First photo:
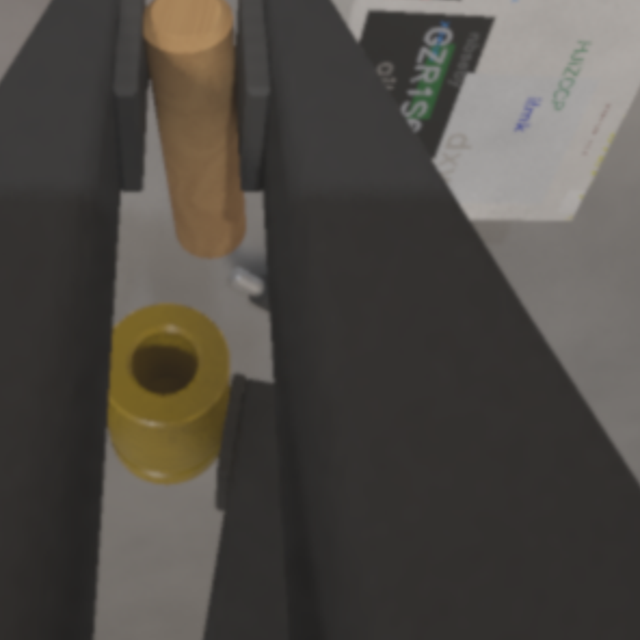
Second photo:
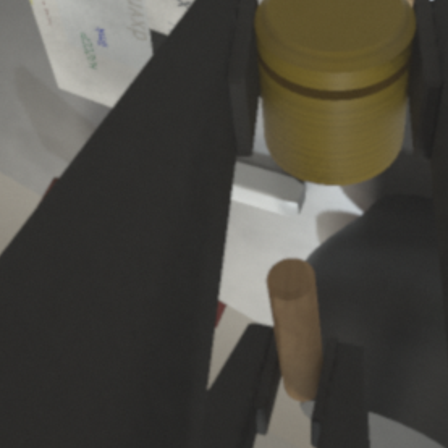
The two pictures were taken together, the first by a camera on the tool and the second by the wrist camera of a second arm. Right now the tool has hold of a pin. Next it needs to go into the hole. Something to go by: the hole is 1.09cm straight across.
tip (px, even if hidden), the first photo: (211, 232)
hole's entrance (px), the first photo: (164, 360)
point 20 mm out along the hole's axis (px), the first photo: (160, 291)
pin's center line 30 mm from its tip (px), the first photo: (193, 78)
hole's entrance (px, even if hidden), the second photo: (333, 130)
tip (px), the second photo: (290, 274)
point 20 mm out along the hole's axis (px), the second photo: (332, 209)
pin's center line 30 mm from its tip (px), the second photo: (301, 359)
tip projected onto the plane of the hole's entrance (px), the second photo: (282, 137)
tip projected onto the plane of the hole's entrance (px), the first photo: (210, 377)
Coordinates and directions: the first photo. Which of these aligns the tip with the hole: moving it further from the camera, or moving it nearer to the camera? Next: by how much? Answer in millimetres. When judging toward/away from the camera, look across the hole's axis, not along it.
further, 3 mm
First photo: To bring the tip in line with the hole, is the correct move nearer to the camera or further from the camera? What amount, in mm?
further, 3 mm
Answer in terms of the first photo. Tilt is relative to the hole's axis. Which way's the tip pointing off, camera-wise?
Away from the camera.
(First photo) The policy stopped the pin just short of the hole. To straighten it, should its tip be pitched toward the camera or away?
Its tip should be pitched toward the camera.
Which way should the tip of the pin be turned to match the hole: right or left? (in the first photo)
Left
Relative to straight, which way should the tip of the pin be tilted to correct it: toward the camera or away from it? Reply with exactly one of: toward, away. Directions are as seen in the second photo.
toward
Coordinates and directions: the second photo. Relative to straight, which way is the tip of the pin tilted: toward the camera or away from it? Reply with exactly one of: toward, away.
away
